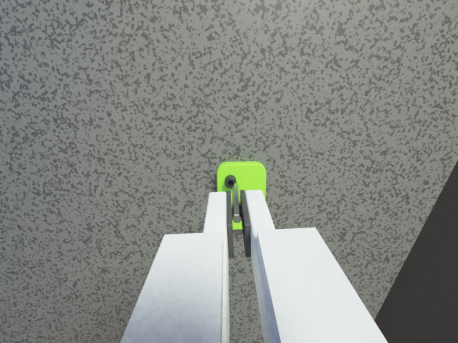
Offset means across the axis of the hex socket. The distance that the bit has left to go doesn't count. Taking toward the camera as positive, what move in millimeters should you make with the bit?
-1.8 mm

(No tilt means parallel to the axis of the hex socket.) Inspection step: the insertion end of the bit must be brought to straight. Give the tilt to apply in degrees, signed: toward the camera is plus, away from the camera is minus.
2°

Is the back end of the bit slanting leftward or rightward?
It slants leftward.

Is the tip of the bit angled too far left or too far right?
Too far right

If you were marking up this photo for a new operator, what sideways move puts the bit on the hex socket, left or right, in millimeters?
Left, 3.4 mm

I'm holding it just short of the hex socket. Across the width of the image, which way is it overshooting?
To the right.

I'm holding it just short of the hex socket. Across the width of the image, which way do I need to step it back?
To the left.
